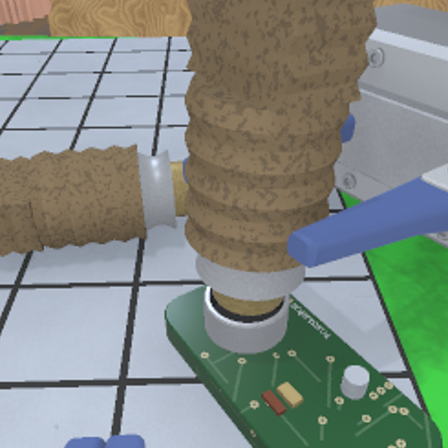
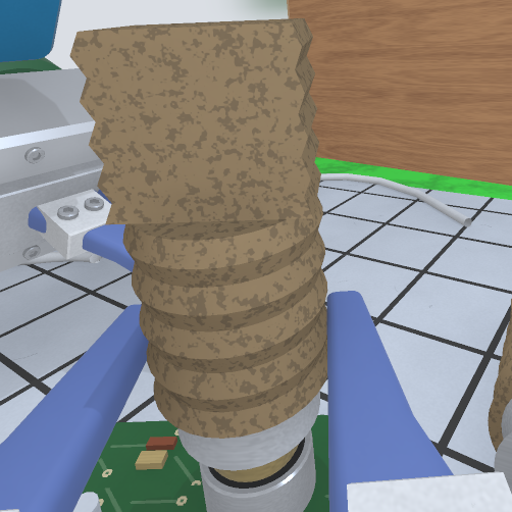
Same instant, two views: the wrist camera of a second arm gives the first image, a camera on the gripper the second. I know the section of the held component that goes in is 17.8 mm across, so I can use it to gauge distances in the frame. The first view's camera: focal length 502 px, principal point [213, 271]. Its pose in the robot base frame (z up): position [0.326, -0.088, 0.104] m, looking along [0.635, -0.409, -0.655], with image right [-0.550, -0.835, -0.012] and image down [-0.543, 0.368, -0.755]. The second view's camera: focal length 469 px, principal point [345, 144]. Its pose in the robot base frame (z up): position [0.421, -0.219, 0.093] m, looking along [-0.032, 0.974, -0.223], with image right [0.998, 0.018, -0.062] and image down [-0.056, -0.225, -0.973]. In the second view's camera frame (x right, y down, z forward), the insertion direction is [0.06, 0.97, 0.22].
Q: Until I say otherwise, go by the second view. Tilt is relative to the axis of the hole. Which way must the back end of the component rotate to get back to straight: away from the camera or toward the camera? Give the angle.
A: Away from the camera, 4°

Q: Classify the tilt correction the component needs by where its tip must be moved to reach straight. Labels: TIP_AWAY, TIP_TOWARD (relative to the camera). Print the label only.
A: TIP_TOWARD

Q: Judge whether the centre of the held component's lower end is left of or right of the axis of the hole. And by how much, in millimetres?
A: left, 0.2 mm
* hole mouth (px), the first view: [246, 295]
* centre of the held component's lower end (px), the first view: [247, 292]
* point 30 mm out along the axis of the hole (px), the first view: [251, 191]
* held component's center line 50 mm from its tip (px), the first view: [268, 85]
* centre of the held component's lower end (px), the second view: [255, 439]
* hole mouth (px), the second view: [256, 443]
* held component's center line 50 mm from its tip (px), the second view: [225, 199]
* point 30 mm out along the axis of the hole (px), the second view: [239, 303]
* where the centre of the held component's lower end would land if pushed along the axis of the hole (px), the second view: [255, 443]
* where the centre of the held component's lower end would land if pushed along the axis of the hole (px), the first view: [247, 295]

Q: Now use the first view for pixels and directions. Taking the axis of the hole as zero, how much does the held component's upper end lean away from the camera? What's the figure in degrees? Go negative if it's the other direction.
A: 4

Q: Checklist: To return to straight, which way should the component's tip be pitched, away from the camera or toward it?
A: The tip should be pitched 4° away from the camera.
